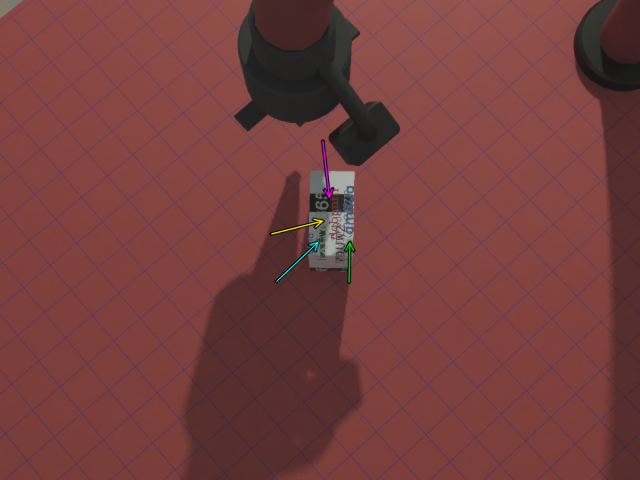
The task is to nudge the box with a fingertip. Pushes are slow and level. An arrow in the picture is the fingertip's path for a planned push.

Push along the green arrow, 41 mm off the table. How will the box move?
It slides, and turns counterclockwise by about 20° (seen from above).

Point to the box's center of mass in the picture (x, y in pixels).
(331, 222)
